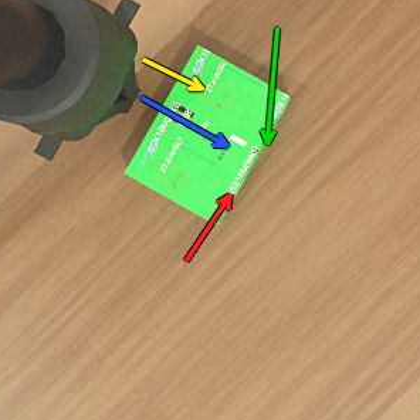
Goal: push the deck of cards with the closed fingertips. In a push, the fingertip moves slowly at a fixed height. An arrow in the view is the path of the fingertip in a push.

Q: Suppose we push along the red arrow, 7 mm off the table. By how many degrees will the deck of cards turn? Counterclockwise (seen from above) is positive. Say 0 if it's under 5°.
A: 15
